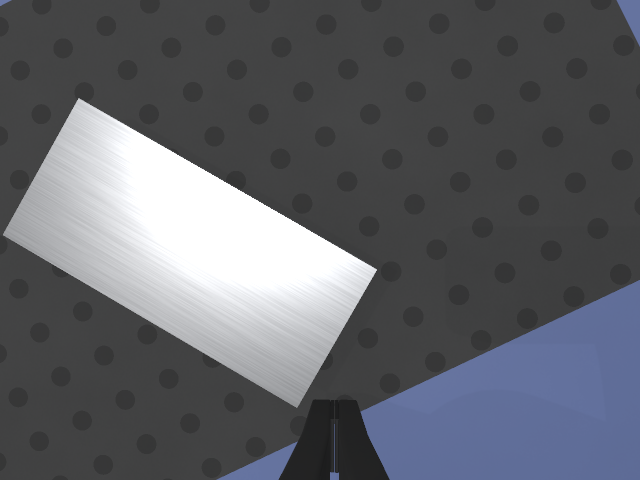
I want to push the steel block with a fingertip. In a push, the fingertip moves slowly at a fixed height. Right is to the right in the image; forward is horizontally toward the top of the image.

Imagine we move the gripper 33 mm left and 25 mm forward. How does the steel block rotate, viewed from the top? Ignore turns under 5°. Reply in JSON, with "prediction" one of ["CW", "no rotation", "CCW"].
{"prediction": "CW"}
